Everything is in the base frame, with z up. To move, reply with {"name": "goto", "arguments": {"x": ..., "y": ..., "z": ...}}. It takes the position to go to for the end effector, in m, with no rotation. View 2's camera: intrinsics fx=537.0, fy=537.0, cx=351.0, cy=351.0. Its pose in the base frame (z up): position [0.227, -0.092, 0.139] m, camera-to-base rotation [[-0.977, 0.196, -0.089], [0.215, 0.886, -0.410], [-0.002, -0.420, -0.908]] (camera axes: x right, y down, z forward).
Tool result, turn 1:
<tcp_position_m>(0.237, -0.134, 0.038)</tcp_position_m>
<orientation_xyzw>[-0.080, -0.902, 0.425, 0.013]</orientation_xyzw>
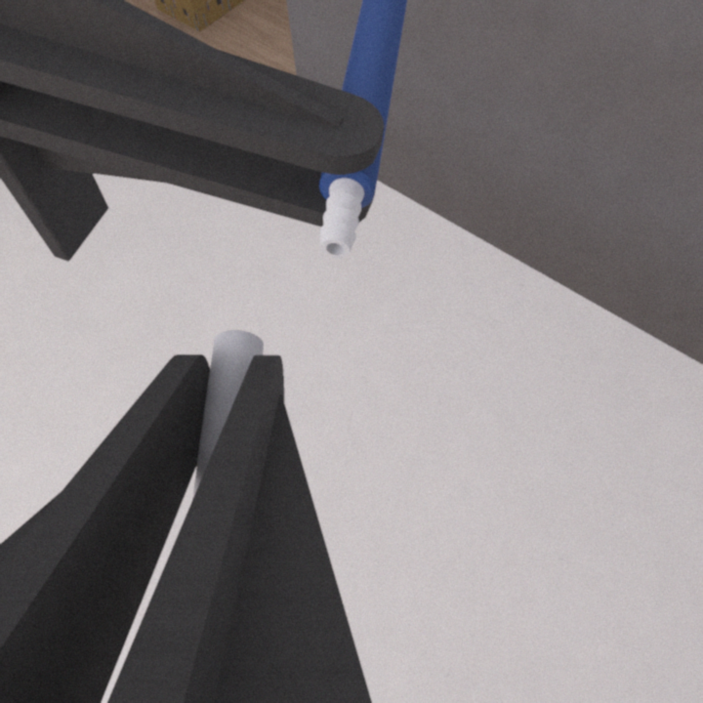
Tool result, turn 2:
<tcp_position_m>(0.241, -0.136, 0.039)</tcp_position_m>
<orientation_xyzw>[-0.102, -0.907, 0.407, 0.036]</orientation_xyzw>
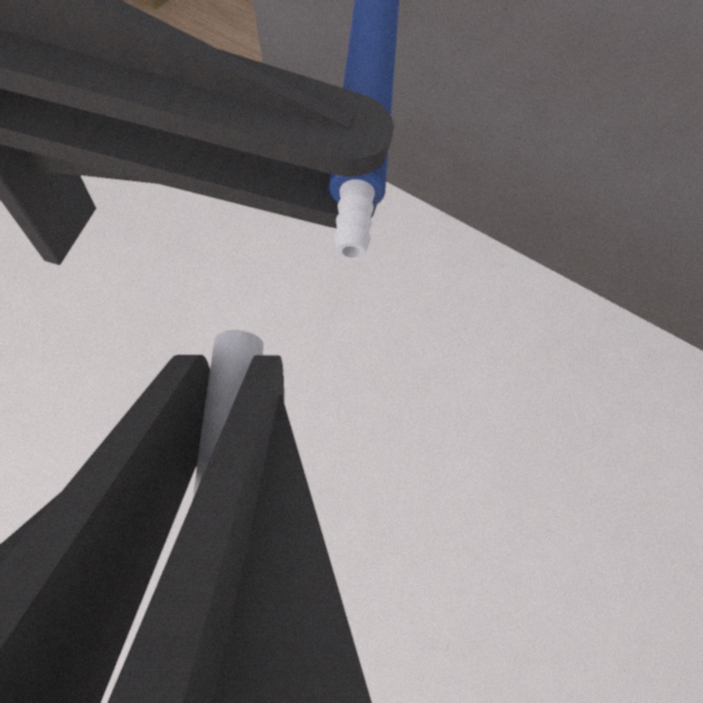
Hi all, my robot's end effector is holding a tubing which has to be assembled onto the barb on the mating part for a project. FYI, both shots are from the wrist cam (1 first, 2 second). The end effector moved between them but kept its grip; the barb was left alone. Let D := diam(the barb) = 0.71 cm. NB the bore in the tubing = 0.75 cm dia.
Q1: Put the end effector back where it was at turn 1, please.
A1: {"name": "goto", "arguments": {"x": 0.237, "y": -0.134, "z": 0.038}}
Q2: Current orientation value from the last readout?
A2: [-0.102, -0.907, 0.407, 0.036]
